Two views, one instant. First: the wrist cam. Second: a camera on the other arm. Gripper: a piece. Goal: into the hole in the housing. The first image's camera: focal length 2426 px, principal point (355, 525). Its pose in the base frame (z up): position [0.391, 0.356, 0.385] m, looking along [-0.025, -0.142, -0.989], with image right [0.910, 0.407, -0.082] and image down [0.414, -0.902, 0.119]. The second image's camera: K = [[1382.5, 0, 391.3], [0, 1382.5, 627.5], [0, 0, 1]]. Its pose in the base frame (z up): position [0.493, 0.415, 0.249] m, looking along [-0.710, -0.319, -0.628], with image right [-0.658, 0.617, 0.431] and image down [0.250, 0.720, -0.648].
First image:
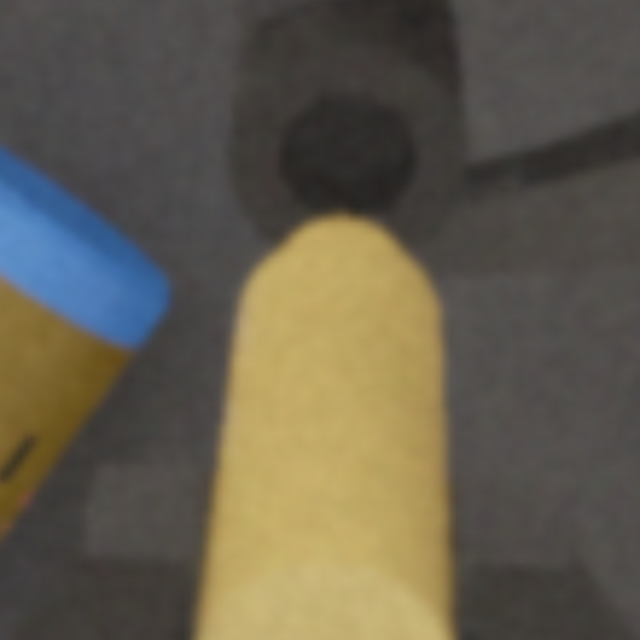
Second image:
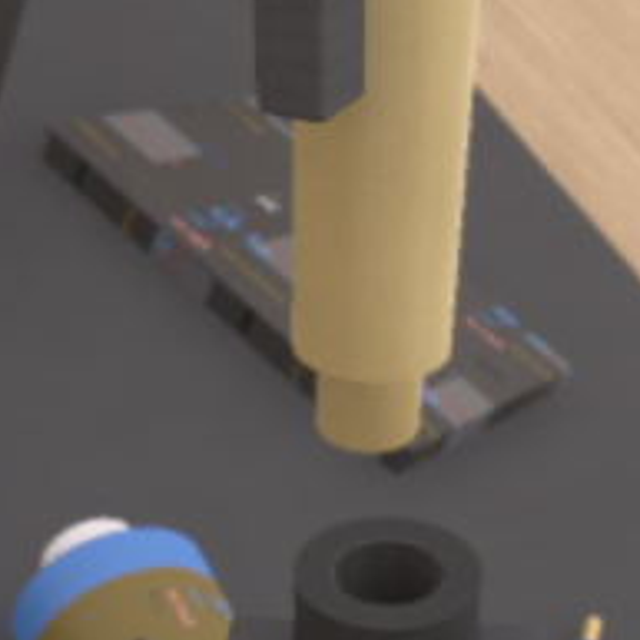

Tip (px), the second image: (367, 426)
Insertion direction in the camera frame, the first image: [0.00, -0.52, 0.85]
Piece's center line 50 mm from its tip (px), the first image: (329, 553)
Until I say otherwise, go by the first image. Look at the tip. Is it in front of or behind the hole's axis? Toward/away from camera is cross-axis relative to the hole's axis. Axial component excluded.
Behind
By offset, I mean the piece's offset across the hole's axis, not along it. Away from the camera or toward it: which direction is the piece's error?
Away from the camera.
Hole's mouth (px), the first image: (348, 160)
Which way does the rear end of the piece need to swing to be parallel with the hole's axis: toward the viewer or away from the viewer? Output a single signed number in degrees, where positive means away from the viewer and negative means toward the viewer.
1
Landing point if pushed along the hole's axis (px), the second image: (365, 561)
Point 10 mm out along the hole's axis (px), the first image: (347, 202)
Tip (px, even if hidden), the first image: (341, 277)
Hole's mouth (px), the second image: (388, 570)
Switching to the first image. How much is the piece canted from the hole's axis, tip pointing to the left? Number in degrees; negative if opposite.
-1
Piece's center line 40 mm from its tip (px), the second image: (383, 73)
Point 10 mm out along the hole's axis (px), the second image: (389, 503)
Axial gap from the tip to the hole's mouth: 19.5 mm
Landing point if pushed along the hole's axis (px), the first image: (343, 191)
